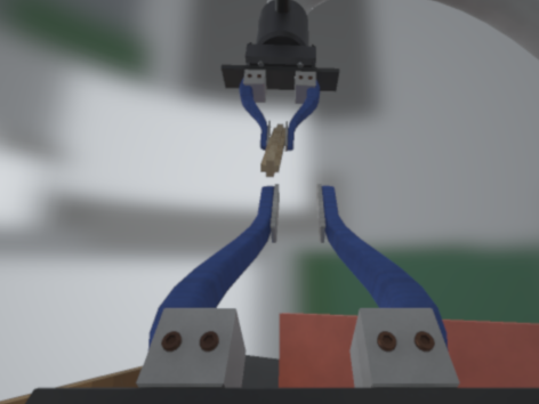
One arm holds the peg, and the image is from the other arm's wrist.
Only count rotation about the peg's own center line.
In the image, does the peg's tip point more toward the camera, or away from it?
toward
